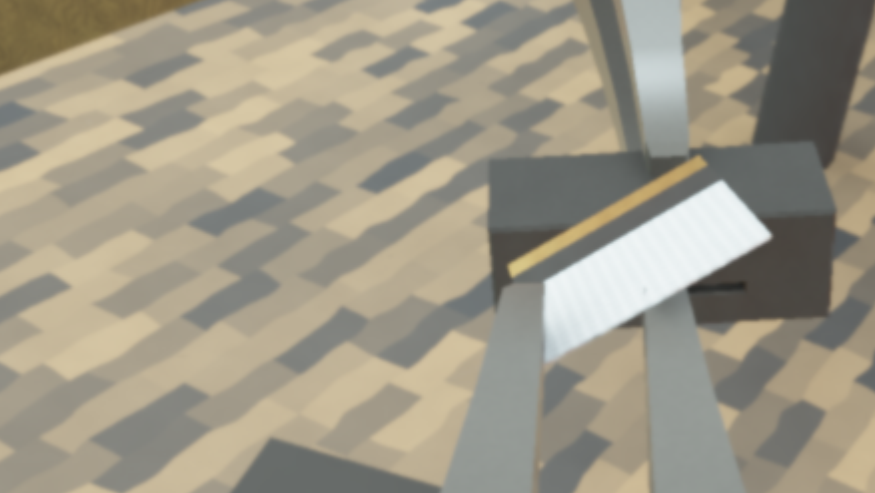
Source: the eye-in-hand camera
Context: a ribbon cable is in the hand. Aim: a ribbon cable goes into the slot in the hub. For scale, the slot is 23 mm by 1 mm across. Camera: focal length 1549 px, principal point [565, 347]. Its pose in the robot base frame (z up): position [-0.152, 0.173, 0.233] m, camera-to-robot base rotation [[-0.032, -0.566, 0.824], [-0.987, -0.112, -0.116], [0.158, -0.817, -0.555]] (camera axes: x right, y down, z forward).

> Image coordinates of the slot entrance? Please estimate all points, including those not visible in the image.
[639, 293]

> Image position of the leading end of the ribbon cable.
[604, 212]

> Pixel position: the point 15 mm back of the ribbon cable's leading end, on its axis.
[629, 255]

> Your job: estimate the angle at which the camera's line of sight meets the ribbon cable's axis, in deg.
18

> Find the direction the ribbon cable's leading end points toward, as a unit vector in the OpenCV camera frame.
[-0.13, -0.35, 0.93]

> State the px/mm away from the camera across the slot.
7.6

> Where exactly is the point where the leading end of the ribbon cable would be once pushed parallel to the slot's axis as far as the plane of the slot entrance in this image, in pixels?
[601, 185]

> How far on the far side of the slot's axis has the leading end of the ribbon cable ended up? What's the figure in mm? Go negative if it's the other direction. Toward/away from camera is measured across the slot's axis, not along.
-14.0

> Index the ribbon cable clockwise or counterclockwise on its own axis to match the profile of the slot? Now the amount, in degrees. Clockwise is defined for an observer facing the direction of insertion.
25° clockwise

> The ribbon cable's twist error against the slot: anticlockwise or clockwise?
The twist error is anticlockwise.

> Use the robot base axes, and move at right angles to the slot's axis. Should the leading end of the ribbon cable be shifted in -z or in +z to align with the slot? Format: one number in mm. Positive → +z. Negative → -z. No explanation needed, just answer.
-12.7

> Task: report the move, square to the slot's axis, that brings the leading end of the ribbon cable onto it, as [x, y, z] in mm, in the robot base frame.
[0.1, -6.5, -12.7]

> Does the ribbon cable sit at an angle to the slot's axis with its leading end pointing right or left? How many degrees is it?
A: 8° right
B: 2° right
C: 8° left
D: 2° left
C

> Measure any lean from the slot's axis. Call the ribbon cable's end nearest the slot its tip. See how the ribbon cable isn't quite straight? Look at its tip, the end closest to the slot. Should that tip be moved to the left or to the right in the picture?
Right

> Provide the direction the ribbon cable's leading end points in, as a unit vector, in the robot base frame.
[0.97, 0.06, -0.25]

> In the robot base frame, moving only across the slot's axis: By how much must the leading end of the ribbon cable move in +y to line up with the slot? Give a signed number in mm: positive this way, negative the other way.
-6.5

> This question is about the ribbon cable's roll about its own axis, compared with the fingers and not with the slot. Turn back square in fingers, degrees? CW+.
+29°

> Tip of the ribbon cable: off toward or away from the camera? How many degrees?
Away, 13°
